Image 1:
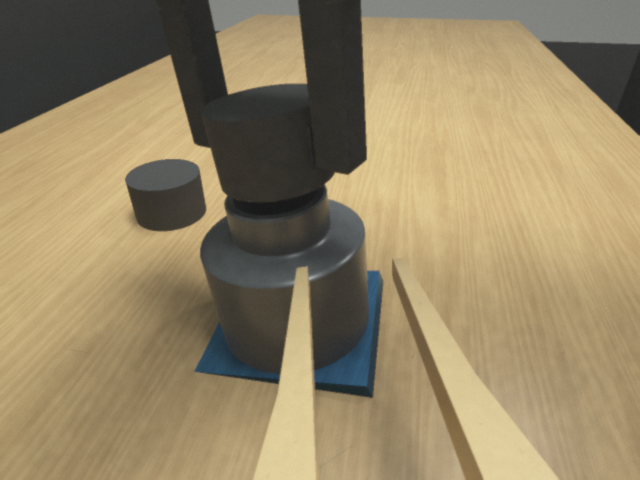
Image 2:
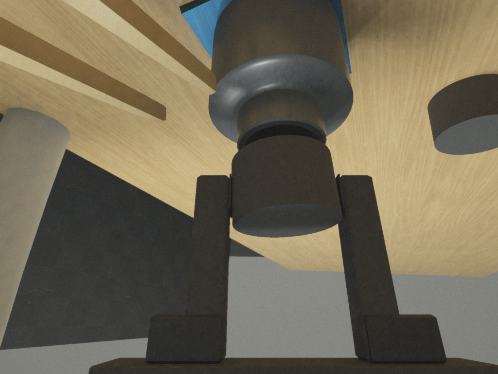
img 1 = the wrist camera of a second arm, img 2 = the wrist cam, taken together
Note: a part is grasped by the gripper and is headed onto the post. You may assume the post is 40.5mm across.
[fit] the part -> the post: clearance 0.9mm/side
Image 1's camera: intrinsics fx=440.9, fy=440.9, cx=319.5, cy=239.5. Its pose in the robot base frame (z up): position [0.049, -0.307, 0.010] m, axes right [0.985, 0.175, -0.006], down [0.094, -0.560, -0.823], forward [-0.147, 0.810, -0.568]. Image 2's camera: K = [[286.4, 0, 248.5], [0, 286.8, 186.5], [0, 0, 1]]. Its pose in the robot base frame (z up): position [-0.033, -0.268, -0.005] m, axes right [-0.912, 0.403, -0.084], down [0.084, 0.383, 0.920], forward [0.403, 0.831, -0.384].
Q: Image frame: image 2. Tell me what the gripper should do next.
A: Tilt the part's back end 2.1 degrees left, pivoting on its leading end. Shift the part 0.07 cm right and 0.32 cm closer to the camera. Then push it straight on.
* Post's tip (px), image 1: (275, 193)
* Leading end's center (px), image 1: (278, 175)
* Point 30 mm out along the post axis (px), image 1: (262, 117)
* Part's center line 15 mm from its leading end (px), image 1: (271, 137)
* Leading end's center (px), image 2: (280, 163)
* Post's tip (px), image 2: (281, 147)
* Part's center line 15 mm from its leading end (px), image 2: (283, 193)
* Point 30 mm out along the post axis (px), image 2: (284, 209)
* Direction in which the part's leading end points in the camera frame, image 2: [-0.04, -0.91, 0.42]
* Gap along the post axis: 0.64 cm
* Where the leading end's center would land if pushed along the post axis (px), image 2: (279, 151)
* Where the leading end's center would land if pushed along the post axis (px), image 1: (281, 189)

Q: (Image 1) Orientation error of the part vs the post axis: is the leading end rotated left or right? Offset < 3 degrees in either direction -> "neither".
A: neither

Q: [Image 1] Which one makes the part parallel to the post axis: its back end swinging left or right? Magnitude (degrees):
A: 1.4 degrees right
